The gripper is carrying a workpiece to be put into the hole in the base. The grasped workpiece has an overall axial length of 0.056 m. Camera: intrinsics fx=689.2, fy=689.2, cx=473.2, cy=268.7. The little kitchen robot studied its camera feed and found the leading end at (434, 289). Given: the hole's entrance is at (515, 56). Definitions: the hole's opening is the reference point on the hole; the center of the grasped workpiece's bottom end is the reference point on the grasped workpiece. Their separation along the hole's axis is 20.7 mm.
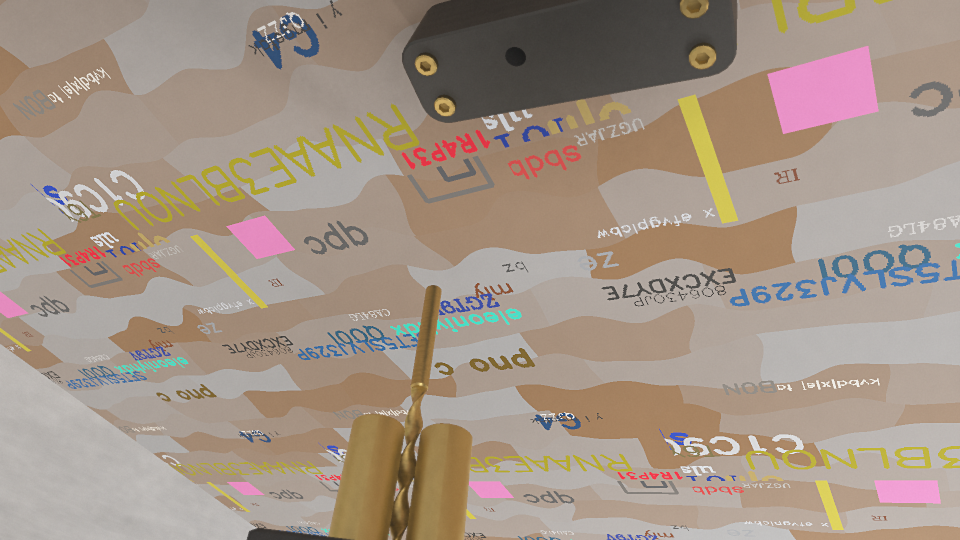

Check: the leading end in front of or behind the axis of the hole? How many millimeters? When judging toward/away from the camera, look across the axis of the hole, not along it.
Behind, 47 mm
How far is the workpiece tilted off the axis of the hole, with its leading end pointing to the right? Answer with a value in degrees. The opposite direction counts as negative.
-10
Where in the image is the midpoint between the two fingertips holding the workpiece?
(412, 432)
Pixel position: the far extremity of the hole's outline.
(512, 65)
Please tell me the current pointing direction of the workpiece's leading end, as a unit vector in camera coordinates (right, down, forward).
[0.07, -0.74, 0.67]
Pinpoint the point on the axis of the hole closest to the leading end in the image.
(488, 122)
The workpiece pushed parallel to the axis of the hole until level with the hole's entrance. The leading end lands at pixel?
(459, 224)
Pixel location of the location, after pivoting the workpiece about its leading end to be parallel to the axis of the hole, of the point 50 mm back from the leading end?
(348, 507)
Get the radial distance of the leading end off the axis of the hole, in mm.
47 mm
